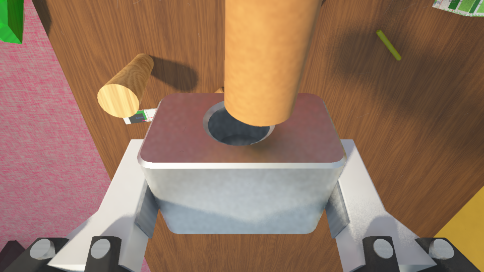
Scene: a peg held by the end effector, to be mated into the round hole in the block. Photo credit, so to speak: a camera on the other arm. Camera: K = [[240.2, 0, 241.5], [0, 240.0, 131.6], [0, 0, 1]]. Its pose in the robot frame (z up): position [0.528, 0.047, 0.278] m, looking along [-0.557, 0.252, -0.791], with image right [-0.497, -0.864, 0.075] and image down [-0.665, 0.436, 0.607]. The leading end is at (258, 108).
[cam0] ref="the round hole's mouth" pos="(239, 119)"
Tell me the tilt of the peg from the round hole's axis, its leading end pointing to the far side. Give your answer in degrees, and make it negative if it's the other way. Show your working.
Leading end at (258, 108)
20 mm back along its center line: (267, 40)
If it were straight, that would be at (262, 40)
The difference has a component of 0.0 px to the near side
At about 1.73 px/mm, that's 0.0 / 1.73 = 0.0 mm
Its back end leans asin(0.0 / 20) = 0° that way
So: 0
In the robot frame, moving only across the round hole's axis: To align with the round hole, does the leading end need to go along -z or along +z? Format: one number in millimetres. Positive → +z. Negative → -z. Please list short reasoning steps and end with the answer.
Move right ≈ -5.8 mm, along [-0.50, -0.86, 0.11]
Move to the far side ≈ 2.9 mm, along [0.03, -0.14, -0.99]
z: -5.8 × 0.11 + 2.9 × -0.99 = -3.5 mm
So: -3.5
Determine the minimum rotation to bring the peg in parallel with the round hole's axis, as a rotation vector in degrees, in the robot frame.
[0, 1, 3]
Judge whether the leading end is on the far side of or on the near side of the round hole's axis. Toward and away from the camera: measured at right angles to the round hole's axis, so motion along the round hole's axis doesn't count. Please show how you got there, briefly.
Leading end at (258, 108), round hole at (239, 119)
Gap along the axis ≈ 6.8 mm
Pushed straight in, it lands at (257, 125)
Its miss has a component of 5.9 px to the near side
Scale that way ≈ 2.07 px/mm
Offset = 5.9 / 2.07 = 2.9 mm
So: Near side
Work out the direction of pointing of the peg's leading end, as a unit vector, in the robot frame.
[-0.83, 0.54, -0.10]
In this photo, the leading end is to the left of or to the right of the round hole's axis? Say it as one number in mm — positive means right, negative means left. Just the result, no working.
5.8
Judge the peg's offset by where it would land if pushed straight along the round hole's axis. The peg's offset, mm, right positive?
5.8 mm
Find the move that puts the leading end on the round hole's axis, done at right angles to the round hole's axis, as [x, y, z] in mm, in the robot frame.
[3.0, 4.6, -3.5]
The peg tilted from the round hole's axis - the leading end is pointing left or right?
Left
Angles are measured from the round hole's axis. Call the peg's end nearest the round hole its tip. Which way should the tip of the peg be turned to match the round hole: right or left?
Right
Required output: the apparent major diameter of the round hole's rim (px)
63 px
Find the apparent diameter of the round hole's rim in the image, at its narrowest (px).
41 px
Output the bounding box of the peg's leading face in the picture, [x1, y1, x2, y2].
[231, 93, 285, 126]
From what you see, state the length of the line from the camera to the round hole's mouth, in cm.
7.7 cm
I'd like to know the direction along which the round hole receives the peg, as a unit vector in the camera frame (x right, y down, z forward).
[0.00, 0.73, 0.68]
